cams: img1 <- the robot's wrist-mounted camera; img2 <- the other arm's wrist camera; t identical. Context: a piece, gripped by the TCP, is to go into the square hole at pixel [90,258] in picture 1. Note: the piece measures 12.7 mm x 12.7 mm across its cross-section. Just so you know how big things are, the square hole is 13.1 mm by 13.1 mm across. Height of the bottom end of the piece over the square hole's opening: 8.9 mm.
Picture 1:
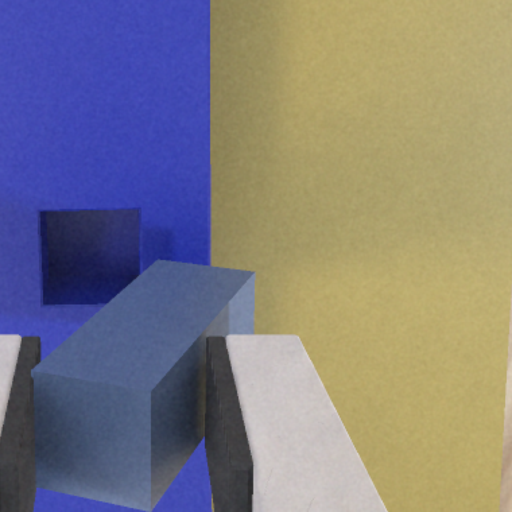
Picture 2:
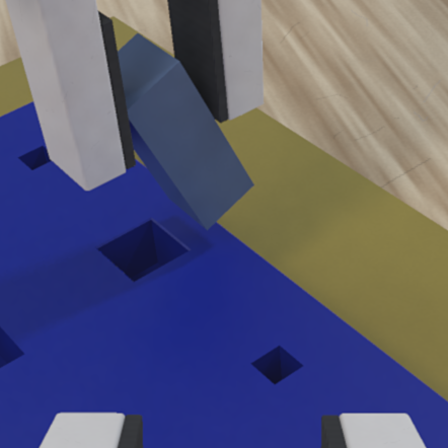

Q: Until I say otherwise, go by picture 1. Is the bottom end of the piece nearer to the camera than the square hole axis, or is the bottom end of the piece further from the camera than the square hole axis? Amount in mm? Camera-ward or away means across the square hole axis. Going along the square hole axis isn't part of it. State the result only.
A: 5 mm further

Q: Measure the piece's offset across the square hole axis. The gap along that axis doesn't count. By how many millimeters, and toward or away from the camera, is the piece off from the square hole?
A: 5 mm away from the camera.

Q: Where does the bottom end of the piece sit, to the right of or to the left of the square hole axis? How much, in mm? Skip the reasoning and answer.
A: 14 mm right

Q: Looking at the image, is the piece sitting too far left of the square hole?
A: No

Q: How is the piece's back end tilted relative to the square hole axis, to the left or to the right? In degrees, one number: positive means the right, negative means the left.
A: -22

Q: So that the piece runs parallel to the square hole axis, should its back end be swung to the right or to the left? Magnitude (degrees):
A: 22° right
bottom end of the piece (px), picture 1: (205, 313)
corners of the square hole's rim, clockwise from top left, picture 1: (39, 211), (139, 210), (140, 304), (43, 305)
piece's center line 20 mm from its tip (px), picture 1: (148, 375)
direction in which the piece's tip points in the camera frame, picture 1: [0.40, -0.21, 0.89]
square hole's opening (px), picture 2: (142, 248)
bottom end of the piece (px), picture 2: (211, 192)
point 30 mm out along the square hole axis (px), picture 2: (121, 123)
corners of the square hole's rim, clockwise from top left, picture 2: (97, 247), (150, 218), (188, 249), (133, 280)
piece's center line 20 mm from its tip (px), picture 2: (169, 129)
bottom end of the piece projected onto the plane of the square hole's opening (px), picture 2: (215, 226)
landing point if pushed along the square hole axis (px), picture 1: (200, 289)

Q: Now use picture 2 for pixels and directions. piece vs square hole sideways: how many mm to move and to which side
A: 15 mm, left
